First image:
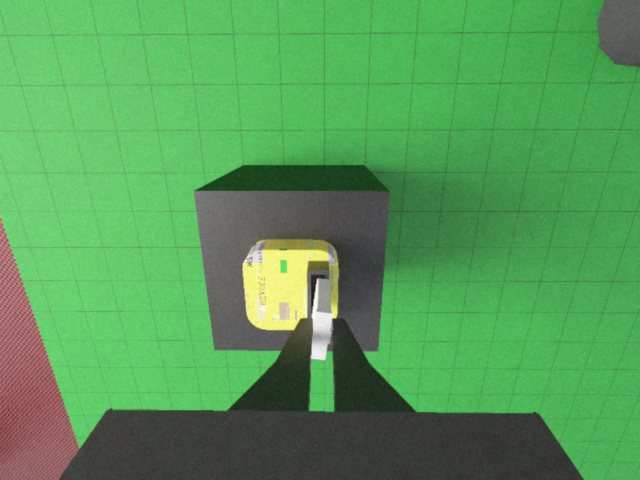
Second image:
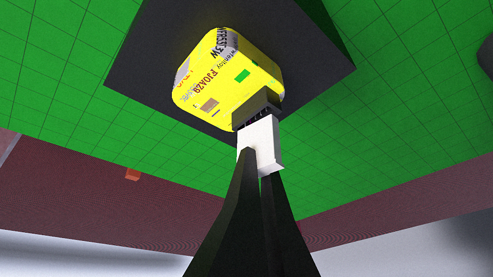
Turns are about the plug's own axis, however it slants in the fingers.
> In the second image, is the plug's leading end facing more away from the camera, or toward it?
Away
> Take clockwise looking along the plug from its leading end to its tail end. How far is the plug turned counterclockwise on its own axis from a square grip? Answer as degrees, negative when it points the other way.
6.9
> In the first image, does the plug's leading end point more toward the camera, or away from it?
Away
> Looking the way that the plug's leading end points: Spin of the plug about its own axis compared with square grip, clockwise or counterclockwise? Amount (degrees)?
6.9° clockwise
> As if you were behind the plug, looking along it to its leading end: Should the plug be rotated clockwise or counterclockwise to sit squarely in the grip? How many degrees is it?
6.9° counterclockwise
